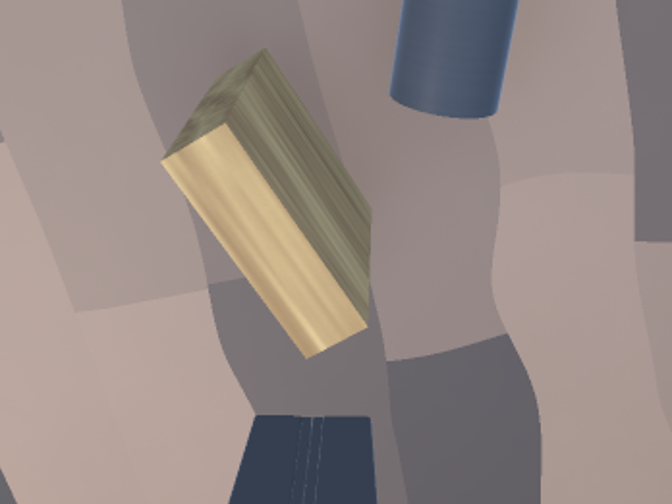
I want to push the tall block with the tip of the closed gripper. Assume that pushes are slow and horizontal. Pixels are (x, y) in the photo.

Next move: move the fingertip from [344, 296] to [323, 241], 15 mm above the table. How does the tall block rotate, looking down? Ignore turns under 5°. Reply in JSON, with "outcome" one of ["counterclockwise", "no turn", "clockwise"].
{"outcome": "no turn"}
